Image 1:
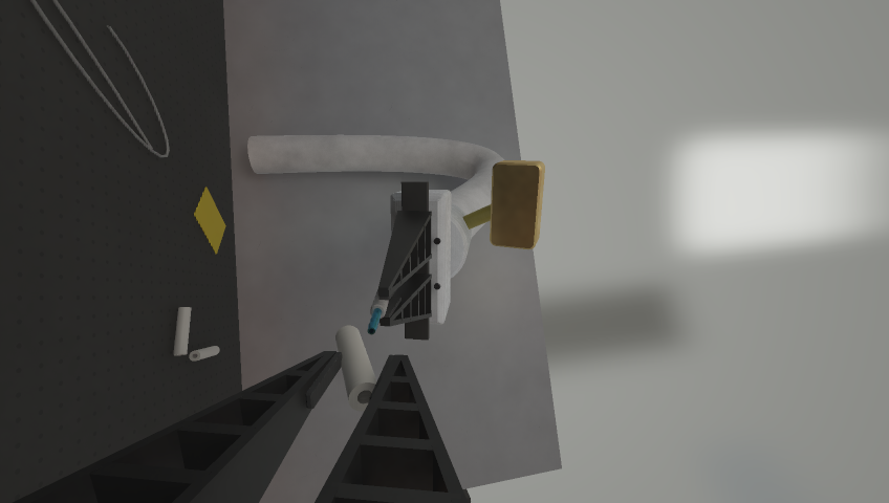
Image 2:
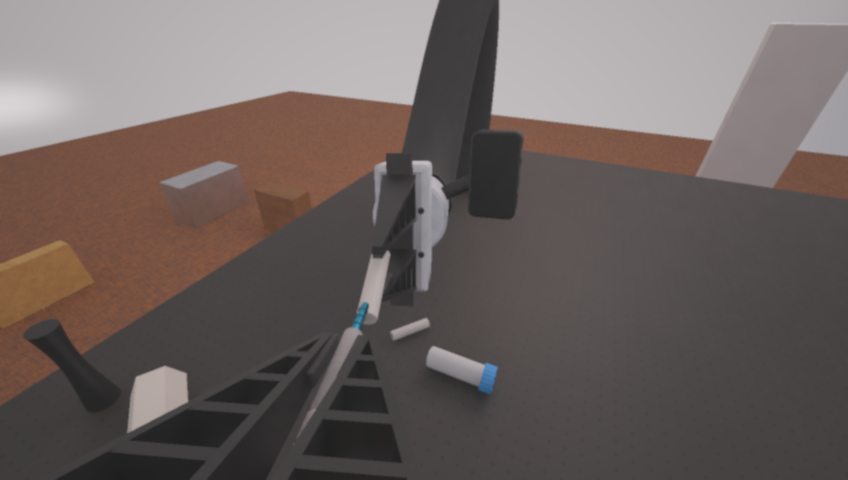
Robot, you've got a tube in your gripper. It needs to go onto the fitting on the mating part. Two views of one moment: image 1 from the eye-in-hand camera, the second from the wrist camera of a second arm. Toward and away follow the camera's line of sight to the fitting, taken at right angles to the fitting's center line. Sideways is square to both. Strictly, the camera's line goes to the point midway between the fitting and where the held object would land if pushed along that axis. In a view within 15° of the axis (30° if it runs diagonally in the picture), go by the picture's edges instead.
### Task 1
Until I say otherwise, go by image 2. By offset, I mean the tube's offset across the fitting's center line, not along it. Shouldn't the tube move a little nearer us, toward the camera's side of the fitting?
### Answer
Yes
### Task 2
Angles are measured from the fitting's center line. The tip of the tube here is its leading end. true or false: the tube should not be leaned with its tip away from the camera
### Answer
true
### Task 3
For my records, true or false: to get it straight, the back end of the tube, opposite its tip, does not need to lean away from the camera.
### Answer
False
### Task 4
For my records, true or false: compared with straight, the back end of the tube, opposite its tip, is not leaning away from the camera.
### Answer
True
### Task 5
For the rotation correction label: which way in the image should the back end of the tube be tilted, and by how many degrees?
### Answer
Right, 7.2°
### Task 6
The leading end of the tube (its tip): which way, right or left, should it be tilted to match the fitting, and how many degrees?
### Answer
Left, 7.2°
